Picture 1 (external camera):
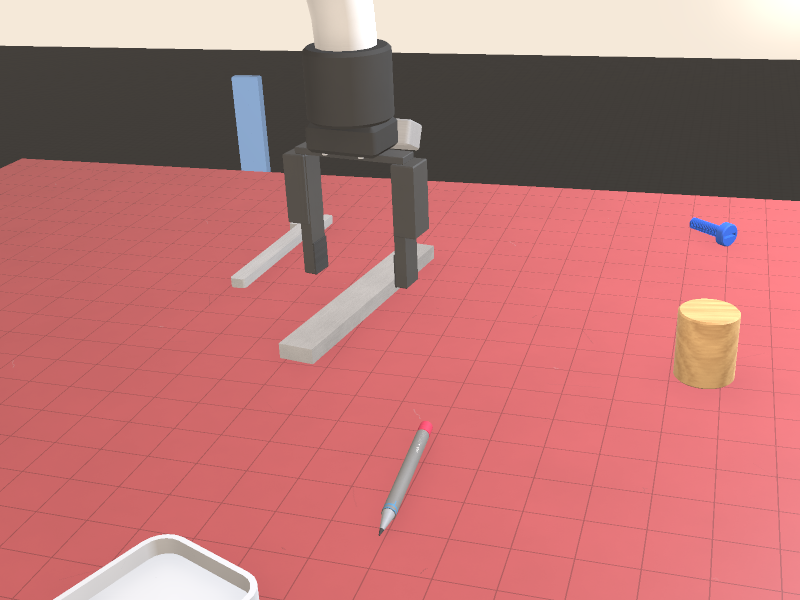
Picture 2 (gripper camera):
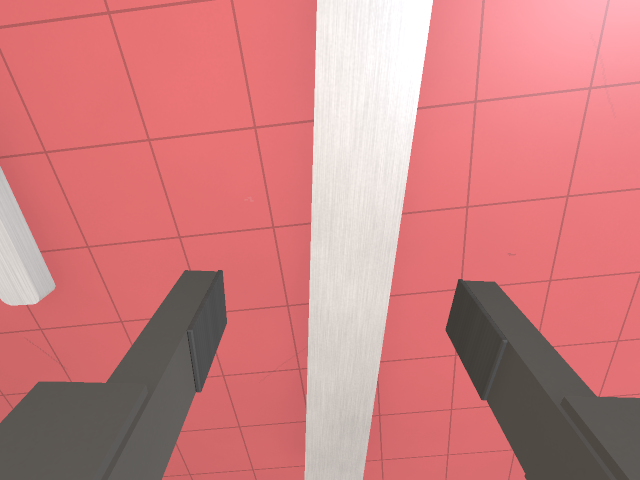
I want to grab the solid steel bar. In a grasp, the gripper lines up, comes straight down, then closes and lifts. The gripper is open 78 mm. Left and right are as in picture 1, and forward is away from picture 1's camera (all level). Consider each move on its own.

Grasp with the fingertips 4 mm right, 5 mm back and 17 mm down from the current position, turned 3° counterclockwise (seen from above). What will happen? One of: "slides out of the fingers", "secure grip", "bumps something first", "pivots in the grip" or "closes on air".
secure grip

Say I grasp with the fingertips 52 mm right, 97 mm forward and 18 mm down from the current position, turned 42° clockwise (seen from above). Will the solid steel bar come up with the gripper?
No

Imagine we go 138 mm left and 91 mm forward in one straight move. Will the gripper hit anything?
No
